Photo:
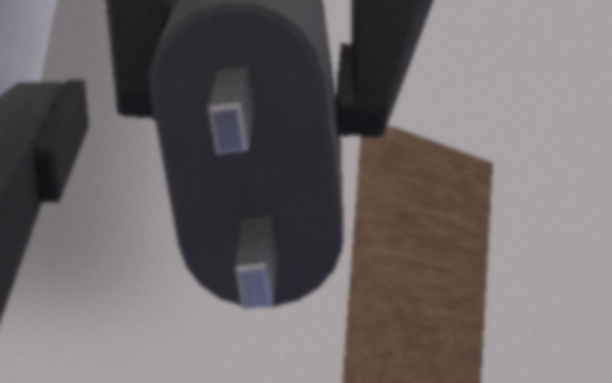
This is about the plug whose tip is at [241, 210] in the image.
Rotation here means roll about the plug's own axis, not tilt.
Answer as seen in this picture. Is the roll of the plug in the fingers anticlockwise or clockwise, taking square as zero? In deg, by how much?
anticlockwise, 13°
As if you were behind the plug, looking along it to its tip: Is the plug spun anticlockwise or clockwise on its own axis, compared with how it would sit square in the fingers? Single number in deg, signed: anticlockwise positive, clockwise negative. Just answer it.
-13
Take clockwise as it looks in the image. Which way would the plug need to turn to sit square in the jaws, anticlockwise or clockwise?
clockwise
